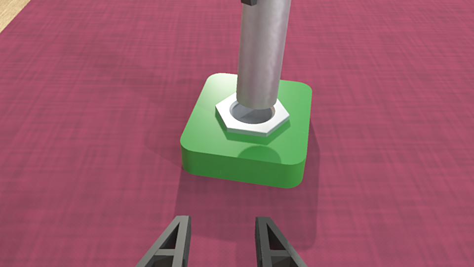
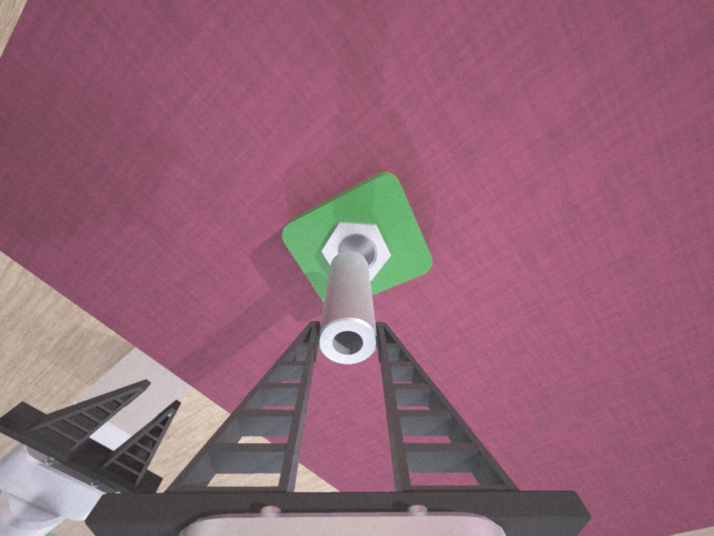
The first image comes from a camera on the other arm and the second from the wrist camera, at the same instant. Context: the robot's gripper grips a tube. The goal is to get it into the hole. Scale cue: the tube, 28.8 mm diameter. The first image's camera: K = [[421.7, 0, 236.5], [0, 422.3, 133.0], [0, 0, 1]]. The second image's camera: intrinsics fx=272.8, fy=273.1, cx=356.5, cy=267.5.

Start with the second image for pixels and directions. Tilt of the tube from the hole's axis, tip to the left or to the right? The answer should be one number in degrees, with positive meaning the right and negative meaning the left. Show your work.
Tip at (349, 268)
50 mm back along its center line: (348, 306)
If it were straight, that would be at (342, 306)
The difference has a component of 5.9 px to the right
At about 1.71 px/mm, that's 5.9 / 1.71 = 3.5 mm
Its rear end leans asin(3.5 / 50) = 4° that way, so its tip points to the left
Final answer: -4
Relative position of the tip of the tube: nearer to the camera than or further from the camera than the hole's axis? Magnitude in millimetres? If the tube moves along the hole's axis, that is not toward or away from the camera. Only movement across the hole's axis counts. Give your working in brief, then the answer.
The second image: tip at (349, 268), hole at (355, 253)
The first image: tip at (256, 98), hole at (252, 109)
Let g be the gap along the axis, d the offset away from the second image's camera, and s the offset to the right in the second image
s ≈ -3.2 mm
In the second image it looks 11.8 mm out along the axis: 0.4 g + 0.92 d + 0.02 s = 11.8
In the first image it looks 8.3 mm out along the axis: 0.81 g - 0.4 d + 0.43 s = 8.3
Solving: g = 15.1 mm, d = 6.3 mm
Final answer: Further, 6.3 mm
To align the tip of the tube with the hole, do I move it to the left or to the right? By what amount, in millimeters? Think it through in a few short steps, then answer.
Tip at (349, 268), hole at (355, 253)
Gap along the axis ≈ 15.2 mm
Pushed straight in, it lands at (350, 260)
Its miss has a component of 4.1 px to the left
Scale that way ≈ 1.26 px/mm
Offset = 4.1 / 1.26 = 3.3 mm
Final answer: Right, 3.3 mm
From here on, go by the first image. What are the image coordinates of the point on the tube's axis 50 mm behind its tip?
(263, 29)
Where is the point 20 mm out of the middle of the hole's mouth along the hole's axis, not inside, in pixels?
(253, 86)
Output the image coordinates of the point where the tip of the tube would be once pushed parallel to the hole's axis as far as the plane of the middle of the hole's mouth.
(255, 115)
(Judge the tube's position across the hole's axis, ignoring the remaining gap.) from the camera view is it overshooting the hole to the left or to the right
to the right
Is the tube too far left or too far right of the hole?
right
